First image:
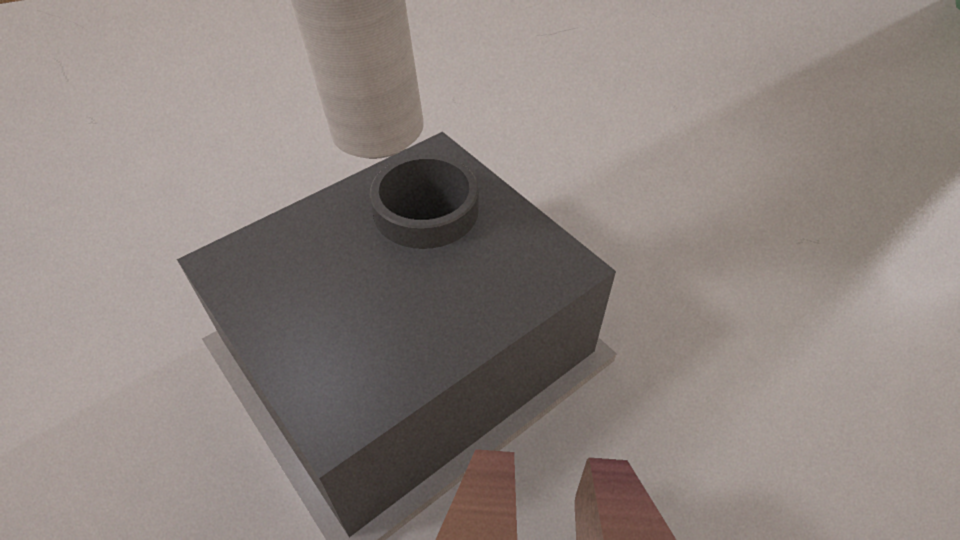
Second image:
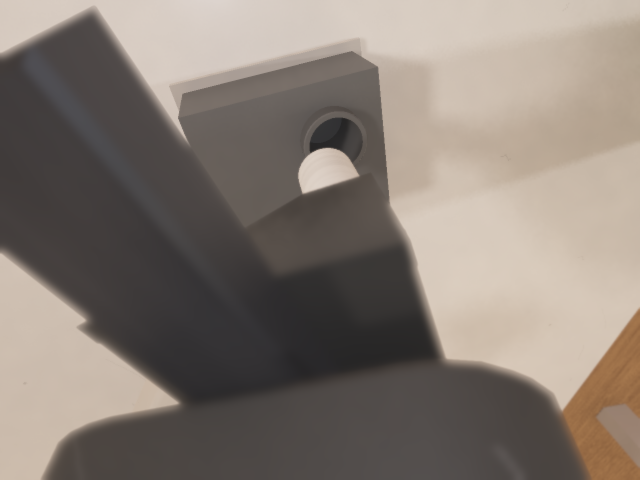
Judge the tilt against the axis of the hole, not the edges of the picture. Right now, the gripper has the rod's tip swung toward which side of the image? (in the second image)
Right

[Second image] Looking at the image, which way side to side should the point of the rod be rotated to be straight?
Left

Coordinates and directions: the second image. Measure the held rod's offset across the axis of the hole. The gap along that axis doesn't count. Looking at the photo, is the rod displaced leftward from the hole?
Yes

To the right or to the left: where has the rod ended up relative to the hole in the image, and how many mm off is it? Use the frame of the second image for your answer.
To the left, 9 mm

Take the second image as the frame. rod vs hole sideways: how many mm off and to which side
9 mm, left

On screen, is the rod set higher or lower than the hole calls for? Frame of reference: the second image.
lower

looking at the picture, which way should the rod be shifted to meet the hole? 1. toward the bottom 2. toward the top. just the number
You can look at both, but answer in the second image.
2

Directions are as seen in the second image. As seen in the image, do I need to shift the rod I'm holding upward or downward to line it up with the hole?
upward
